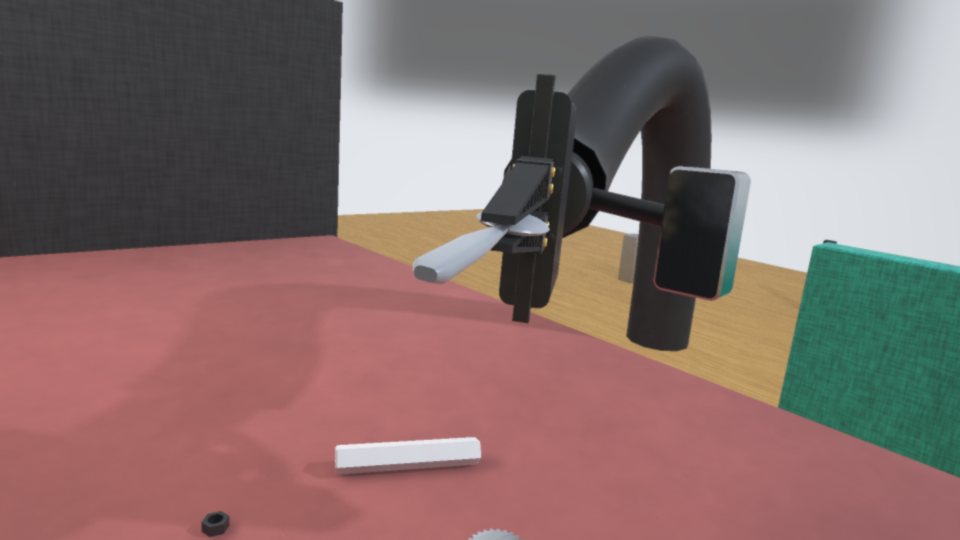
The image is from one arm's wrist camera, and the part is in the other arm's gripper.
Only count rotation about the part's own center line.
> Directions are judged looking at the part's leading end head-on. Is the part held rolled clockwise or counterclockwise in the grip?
clockwise
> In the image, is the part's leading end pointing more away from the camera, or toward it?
toward
